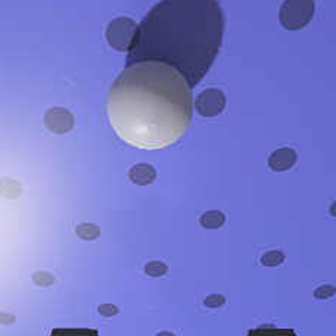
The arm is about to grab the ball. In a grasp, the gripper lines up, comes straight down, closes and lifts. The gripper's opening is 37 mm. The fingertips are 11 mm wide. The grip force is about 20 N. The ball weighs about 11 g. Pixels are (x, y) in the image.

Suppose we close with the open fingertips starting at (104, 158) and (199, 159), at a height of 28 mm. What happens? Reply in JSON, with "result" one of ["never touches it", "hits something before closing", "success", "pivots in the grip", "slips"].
{"result": "slips"}
